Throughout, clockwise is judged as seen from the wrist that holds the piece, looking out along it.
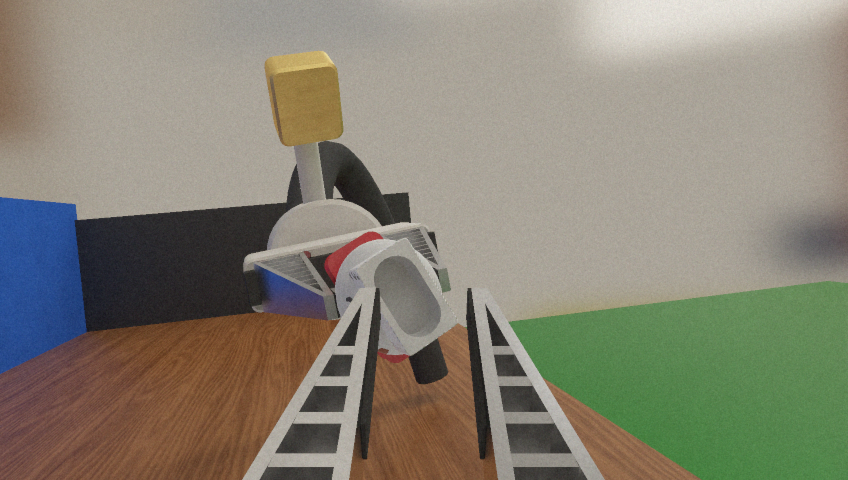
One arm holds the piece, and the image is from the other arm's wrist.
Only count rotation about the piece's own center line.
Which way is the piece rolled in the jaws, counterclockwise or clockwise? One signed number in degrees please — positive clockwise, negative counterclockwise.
+20
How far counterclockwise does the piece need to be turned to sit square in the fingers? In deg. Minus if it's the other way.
+20
